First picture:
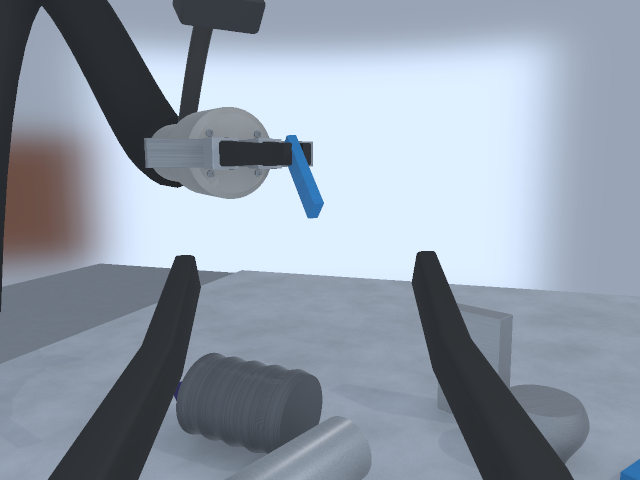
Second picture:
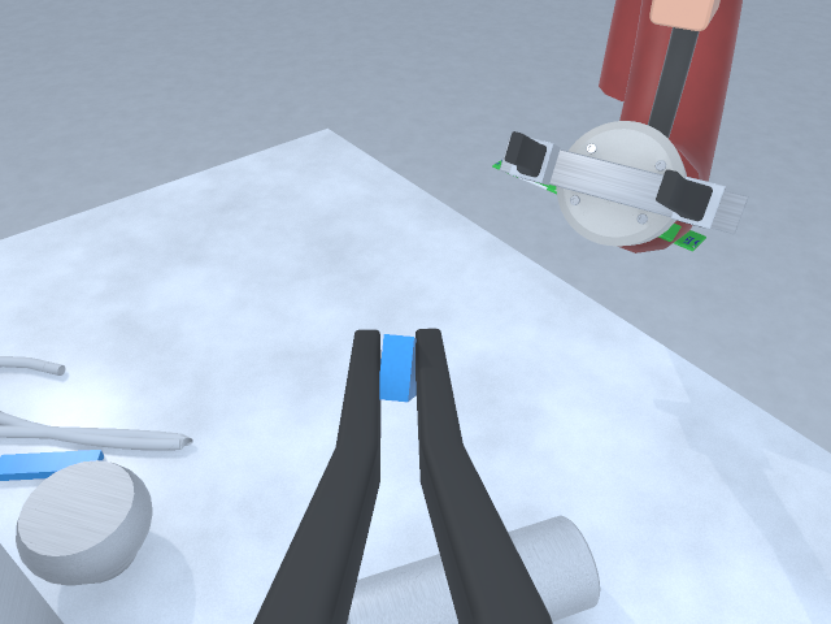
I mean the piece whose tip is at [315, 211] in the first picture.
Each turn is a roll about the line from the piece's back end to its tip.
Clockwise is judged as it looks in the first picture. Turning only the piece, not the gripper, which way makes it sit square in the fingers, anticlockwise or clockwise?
clockwise
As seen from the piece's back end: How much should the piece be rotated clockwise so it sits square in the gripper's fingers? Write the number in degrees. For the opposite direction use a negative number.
-7
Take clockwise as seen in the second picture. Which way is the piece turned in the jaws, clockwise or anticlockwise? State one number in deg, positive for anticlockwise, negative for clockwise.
-7
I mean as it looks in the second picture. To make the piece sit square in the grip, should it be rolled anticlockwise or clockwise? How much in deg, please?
anticlockwise, 7 degrees
